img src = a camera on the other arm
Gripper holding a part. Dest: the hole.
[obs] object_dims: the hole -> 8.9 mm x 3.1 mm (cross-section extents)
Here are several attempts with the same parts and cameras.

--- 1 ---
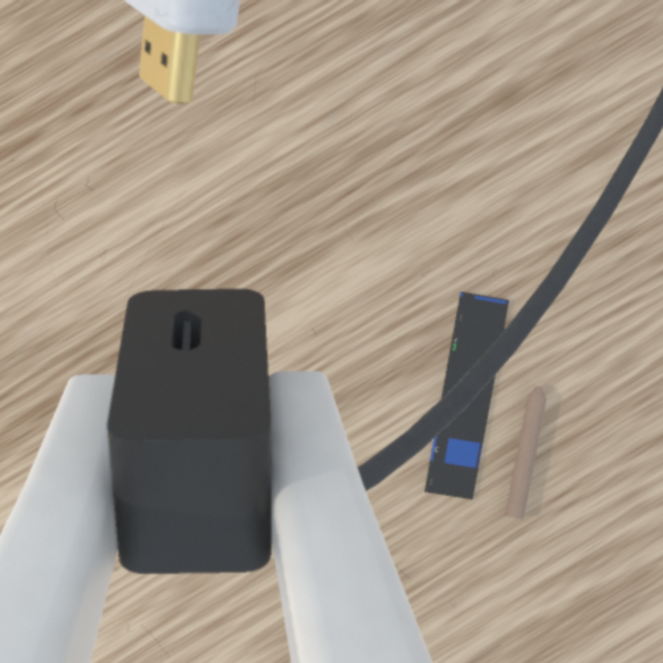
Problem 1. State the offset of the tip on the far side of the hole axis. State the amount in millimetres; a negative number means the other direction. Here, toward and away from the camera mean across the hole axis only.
-6.8
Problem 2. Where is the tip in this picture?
(165, 89)
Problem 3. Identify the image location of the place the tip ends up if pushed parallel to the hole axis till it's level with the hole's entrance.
(178, 361)

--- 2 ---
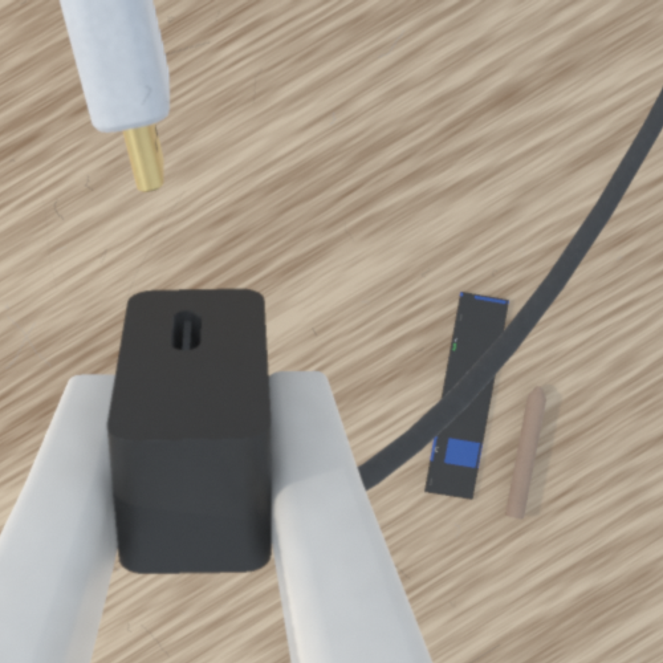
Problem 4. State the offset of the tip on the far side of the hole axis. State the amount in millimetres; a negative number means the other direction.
-8.0
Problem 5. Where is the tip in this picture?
(151, 175)
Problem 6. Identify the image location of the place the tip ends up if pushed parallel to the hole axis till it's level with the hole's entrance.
(162, 368)

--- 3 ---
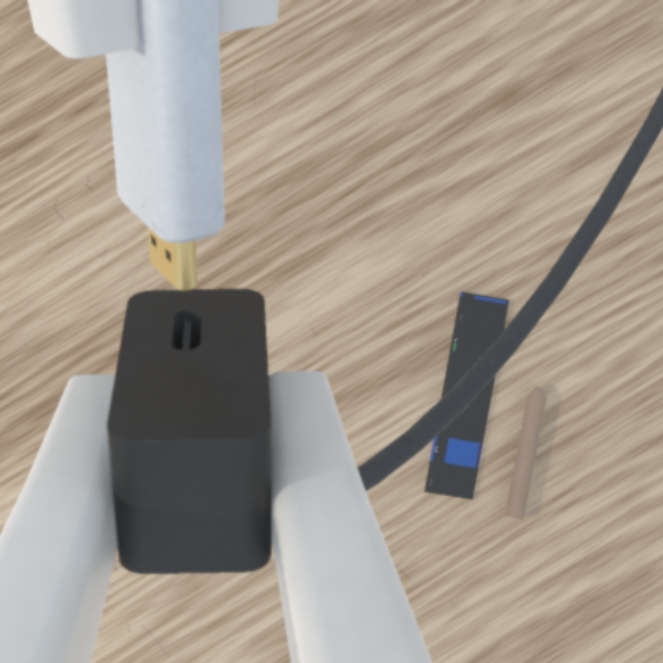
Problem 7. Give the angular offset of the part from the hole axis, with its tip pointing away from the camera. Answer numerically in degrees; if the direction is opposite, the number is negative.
2.5
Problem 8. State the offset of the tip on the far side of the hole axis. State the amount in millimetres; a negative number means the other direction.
-1.2
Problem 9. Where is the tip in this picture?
(173, 274)
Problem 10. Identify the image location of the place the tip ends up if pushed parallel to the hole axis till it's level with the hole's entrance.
(176, 335)

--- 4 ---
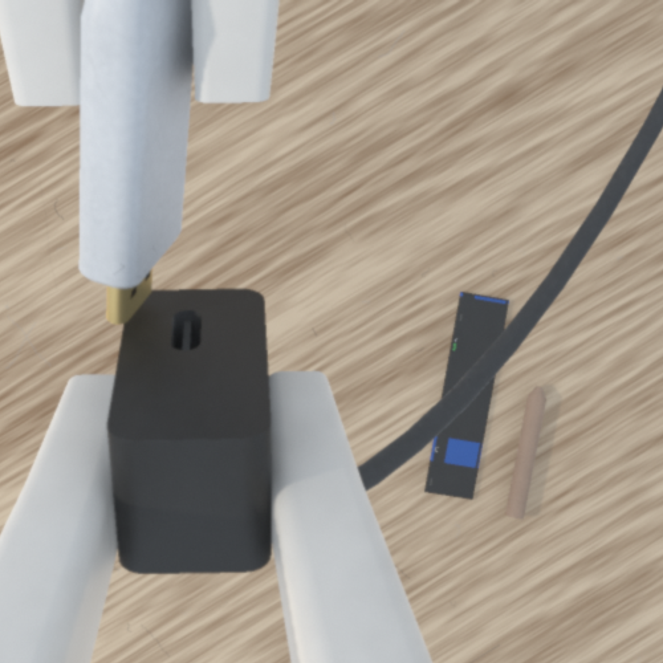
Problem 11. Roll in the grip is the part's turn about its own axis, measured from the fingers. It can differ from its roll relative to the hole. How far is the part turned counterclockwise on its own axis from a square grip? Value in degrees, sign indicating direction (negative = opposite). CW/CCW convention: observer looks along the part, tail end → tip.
-21.6
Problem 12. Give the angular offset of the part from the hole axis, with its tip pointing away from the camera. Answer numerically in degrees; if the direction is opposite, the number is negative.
8.9
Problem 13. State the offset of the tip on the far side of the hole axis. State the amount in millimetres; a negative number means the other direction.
4.4
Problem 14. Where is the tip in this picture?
(129, 305)
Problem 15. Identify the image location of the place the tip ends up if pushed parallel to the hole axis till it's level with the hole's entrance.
(129, 314)

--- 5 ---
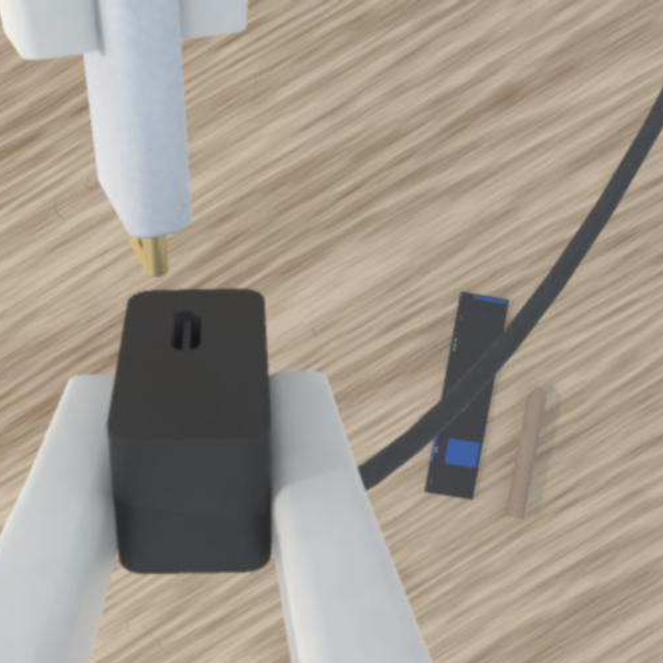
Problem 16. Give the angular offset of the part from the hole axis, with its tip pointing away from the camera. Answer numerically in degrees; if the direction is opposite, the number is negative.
9.9
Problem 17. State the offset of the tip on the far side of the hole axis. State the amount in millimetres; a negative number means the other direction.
4.1
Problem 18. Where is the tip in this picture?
(149, 256)
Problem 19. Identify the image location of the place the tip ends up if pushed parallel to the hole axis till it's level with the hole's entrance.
(152, 313)

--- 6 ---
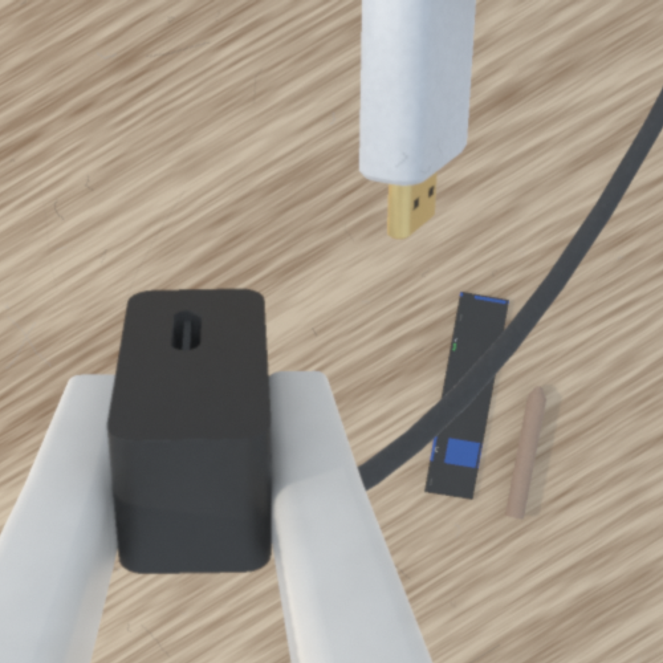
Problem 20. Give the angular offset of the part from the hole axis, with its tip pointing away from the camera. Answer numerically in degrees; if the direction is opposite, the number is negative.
-0.8
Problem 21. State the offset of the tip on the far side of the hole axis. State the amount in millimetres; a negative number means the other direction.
2.8
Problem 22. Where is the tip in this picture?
(411, 225)
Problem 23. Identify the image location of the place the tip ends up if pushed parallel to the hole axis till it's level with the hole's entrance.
(405, 319)

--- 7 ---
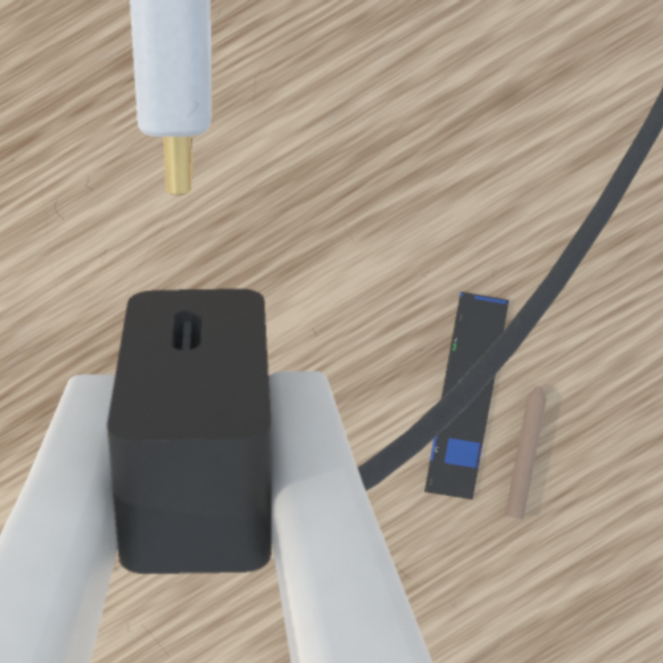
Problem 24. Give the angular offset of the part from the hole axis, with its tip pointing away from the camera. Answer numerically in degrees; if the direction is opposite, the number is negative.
0.0
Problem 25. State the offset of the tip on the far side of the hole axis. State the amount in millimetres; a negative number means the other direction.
0.0
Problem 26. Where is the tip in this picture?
(179, 180)
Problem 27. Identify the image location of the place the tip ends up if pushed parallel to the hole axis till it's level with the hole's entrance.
(186, 329)

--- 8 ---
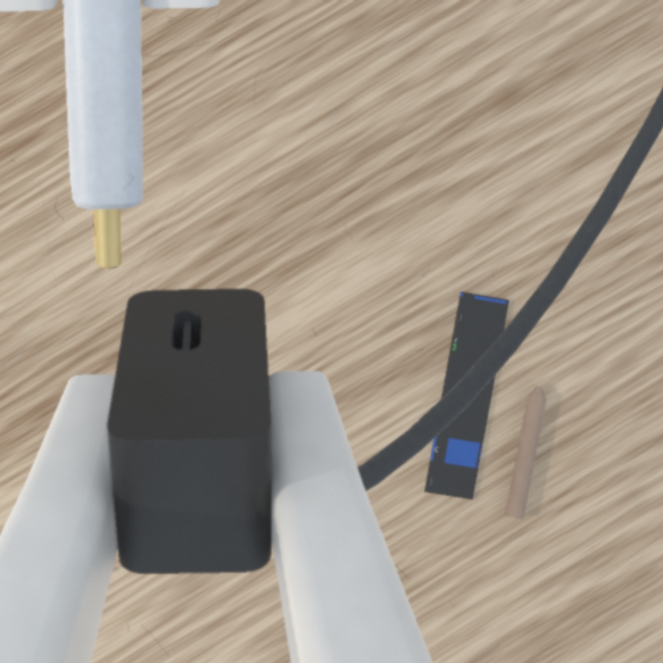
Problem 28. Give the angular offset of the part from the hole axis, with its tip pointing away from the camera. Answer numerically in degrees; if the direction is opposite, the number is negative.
-6.8
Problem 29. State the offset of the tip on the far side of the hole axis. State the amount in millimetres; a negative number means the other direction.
-0.1
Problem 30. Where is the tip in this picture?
(107, 256)
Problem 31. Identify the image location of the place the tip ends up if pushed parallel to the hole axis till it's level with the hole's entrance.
(113, 334)
